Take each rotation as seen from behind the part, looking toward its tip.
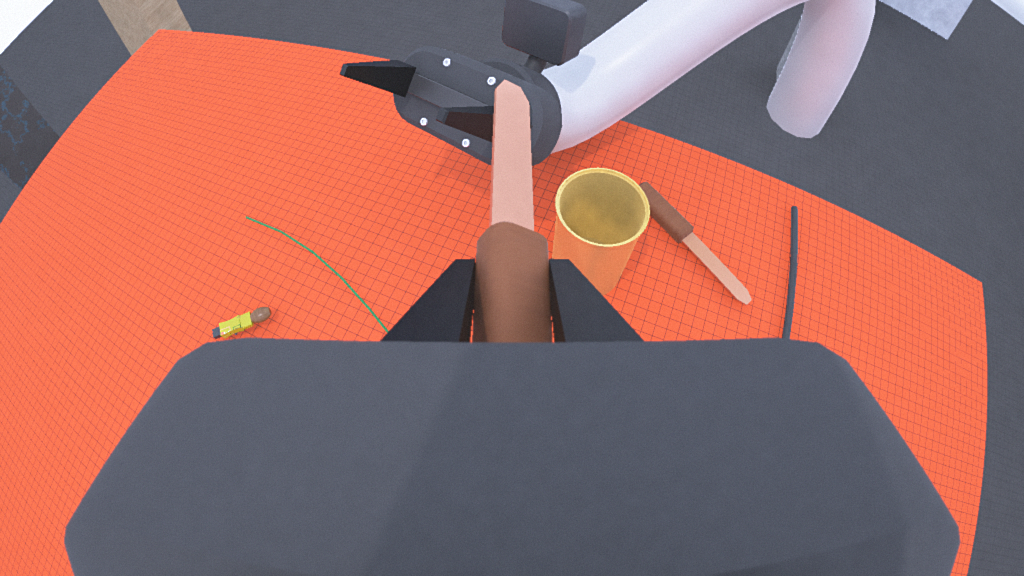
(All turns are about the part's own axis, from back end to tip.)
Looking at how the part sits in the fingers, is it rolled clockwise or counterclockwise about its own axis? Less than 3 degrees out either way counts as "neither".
clockwise

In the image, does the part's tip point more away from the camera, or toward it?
away
